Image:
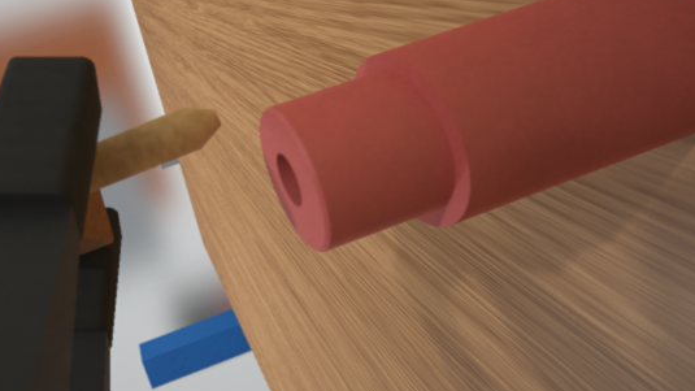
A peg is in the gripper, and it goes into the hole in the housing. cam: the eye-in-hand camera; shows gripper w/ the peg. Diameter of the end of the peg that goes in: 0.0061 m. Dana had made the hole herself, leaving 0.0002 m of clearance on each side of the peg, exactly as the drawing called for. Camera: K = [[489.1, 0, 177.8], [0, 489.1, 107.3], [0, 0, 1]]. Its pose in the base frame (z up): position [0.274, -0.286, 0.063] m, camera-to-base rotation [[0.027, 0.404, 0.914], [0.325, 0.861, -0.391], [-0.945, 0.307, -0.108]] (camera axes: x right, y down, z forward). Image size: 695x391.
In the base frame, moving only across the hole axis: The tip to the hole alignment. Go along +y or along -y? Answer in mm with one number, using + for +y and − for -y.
11.7
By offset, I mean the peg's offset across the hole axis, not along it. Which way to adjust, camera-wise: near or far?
Near.
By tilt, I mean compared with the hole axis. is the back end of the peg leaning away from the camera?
yes
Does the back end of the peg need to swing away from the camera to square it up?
No
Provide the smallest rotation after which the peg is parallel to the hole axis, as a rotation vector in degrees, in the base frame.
[-1, -12, 0]
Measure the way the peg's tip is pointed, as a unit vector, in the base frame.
[-0.21, 0.01, -0.98]
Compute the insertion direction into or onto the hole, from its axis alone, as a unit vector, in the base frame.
[0.00, 0.00, -1.00]
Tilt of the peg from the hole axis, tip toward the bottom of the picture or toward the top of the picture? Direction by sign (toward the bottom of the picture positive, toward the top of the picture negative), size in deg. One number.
-3
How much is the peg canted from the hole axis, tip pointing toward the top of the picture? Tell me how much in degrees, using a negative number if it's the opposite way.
3
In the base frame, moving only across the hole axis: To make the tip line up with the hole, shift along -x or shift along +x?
-x
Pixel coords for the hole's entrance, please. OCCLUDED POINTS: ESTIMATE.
(288, 179)
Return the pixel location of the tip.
(218, 117)
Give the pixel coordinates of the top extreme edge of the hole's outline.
(279, 153)
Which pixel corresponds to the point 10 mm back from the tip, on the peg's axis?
(149, 145)
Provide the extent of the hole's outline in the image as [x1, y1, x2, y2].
[276, 153, 301, 206]
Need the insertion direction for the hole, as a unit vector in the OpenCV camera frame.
[0.95, -0.31, 0.11]
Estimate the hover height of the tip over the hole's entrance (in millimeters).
4.1
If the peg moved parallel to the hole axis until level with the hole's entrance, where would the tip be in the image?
(246, 108)
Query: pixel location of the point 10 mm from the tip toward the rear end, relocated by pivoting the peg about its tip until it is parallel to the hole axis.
(146, 141)
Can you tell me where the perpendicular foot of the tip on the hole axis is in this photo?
(256, 191)
